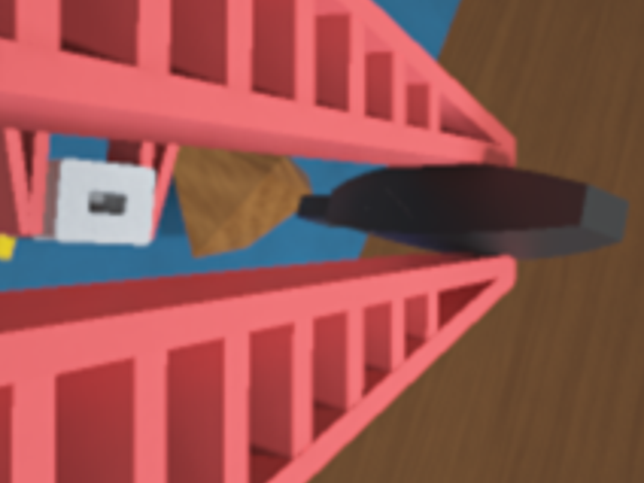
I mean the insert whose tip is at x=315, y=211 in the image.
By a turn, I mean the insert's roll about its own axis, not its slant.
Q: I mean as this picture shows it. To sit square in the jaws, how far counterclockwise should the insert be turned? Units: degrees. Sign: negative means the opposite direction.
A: 14.7
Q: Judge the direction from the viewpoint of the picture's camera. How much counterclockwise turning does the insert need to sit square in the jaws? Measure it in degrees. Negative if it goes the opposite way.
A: 14.7
